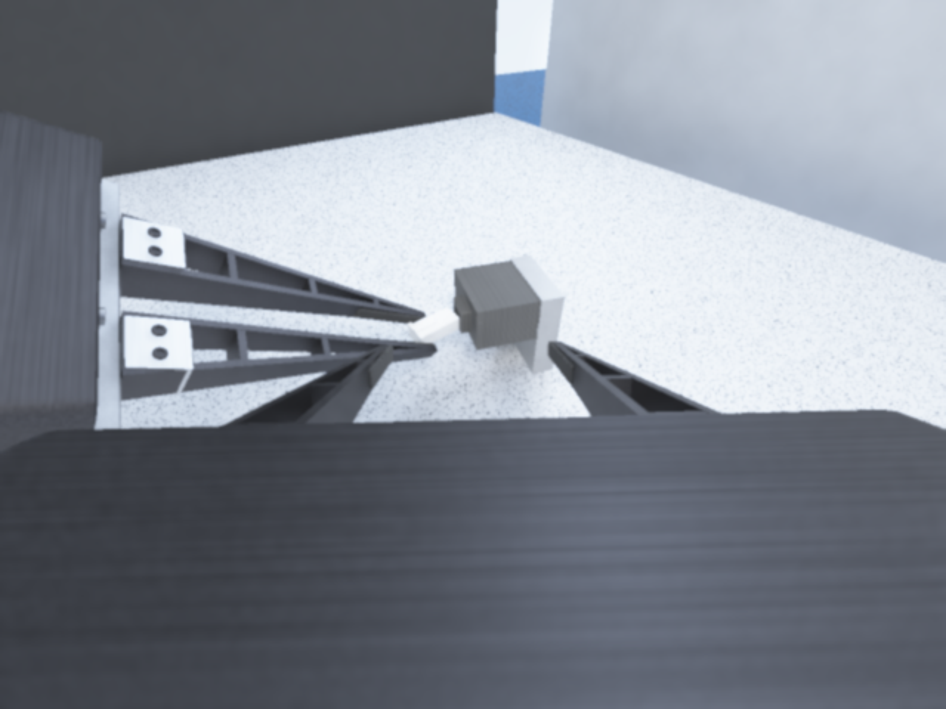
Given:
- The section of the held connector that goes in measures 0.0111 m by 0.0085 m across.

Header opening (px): [456, 315]
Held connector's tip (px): [453, 318]
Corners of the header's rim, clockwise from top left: [453, 302], [459, 314], [459, 328], [454, 315]
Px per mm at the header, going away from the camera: 0.4
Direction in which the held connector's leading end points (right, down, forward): [0.80, -0.44, 0.41]
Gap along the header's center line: 2.3 mm
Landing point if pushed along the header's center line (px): [457, 317]
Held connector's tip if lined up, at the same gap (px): [452, 316]
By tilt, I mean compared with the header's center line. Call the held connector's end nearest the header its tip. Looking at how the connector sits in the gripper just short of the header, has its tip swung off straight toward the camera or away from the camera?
Its tip has swung 14° away from the camera.
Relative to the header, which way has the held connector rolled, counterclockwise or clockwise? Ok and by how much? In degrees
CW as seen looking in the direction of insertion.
Can't tell exactly from this view: somewhere between 27 degrees clockwise and 7 degrees counterclockwise. I'd look again from closer, or from another side.
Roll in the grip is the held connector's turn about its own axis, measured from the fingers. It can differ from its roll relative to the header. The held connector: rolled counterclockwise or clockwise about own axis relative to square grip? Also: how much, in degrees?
Can't tell exactly from this view: somewhere between 11 degrees clockwise and 22 degrees counterclockwise. I'd look again from closer, or from another side.
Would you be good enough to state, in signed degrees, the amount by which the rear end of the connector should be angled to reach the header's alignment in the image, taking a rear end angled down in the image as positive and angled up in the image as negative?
-15°
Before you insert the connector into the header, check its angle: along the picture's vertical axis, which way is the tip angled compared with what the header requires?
Up
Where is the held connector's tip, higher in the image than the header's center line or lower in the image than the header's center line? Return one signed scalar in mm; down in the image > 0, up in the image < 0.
1.1
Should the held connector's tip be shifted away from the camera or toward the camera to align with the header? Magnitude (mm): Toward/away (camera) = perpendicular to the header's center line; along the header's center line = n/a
Hard to tell from this view: somewhere between 9.0 mm toward and 7.0 mm away. A closer look or another angle would help.
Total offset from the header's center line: 1.7 mm
